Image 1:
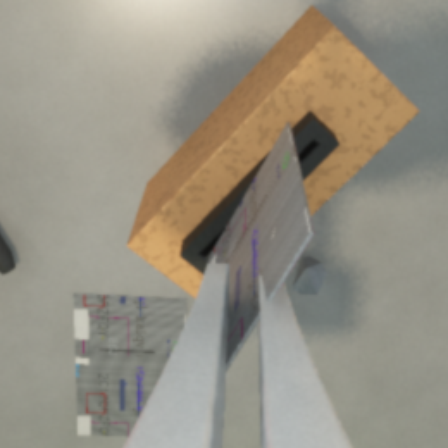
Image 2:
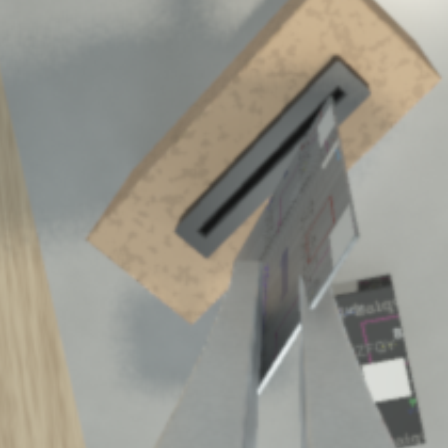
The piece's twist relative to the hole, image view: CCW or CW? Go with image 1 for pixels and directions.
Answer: CCW

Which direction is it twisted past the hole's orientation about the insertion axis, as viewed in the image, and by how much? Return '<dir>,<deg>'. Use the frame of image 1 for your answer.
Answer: counterclockwise,14.2

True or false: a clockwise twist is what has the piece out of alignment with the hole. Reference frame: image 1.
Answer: False

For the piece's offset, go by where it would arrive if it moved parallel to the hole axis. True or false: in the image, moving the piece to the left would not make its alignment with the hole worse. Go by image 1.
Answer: False

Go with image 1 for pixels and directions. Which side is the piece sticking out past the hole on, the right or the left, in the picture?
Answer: left

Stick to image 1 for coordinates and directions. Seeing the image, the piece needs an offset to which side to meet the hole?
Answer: The right

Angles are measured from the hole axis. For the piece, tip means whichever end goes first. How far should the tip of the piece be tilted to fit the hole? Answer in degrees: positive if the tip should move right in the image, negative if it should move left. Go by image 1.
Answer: -1.7°

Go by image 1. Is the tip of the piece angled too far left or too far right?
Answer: Too far right

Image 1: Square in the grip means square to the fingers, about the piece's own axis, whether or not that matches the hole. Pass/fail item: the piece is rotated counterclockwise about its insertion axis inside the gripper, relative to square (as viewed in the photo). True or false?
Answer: False

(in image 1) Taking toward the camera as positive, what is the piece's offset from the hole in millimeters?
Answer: 4 mm

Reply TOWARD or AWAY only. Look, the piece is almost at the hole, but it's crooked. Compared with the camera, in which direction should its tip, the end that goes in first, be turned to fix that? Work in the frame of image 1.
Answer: TOWARD
